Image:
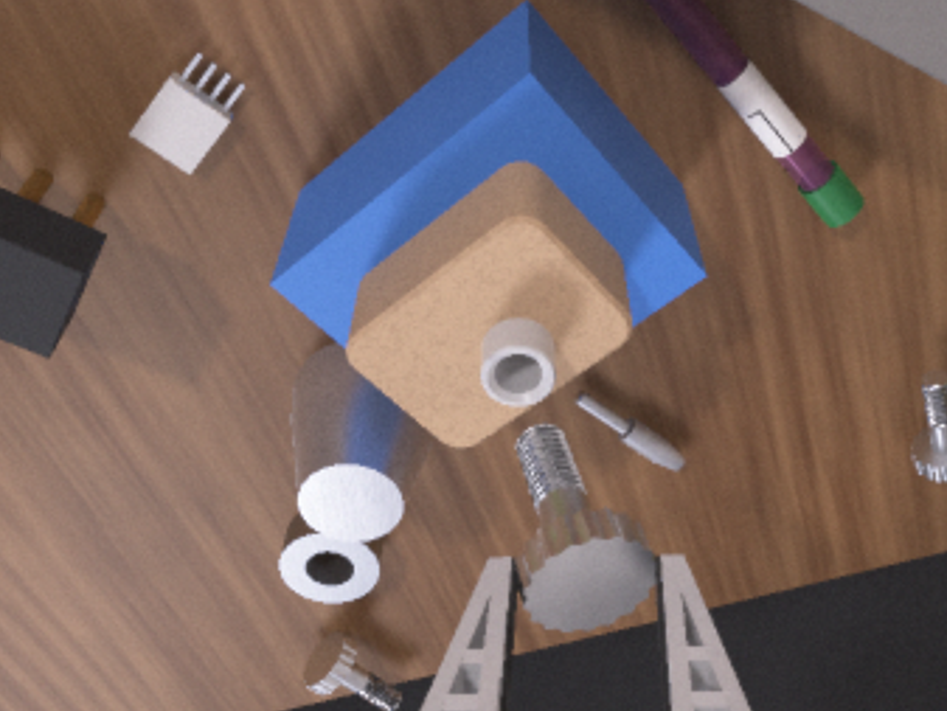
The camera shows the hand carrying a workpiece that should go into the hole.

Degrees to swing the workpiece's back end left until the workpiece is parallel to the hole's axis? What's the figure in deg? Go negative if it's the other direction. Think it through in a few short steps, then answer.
Tip at (539, 441)
20 mm back along its center line: (573, 534)
If it were straight, that would be at (542, 531)
The difference has a component of 30.5 px right
At about 7.1 px/mm, that's 30.5 / 7.1 = 4.3 mm
Its back end leans asin(4.3 / 20) = 12° that way, so its tip points left
So: 12

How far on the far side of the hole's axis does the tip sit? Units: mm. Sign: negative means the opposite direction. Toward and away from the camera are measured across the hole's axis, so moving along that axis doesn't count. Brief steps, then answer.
Tip at (539, 441), hole at (518, 377)
Gap along the axis ≈ 36.7 mm
Pushed straight in, it lands at (535, 312)
Its miss has a component of 64.7 px closer to the camera
Scale that way ≈ 4.51 px/mm
Offset = 64.7 / 4.51 = 14.3 mm
So: -14.3
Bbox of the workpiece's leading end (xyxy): [515, 422, 563, 459]
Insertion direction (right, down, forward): [-0.07, -0.60, 0.80]
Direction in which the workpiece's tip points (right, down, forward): [-0.28, -0.63, 0.72]
